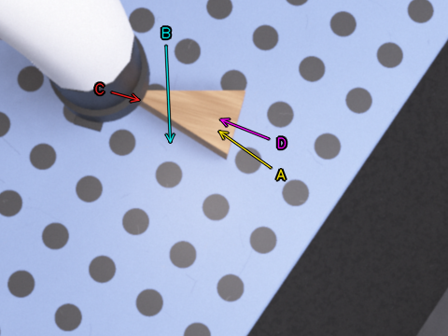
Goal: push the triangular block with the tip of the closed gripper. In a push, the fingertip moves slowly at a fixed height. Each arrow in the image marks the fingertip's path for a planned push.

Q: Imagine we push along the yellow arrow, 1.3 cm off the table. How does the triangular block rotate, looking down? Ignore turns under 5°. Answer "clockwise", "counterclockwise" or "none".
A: none

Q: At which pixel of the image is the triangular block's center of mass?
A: [199, 116]

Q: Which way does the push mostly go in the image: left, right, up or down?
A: left

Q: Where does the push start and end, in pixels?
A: From [270, 167] to [219, 131]
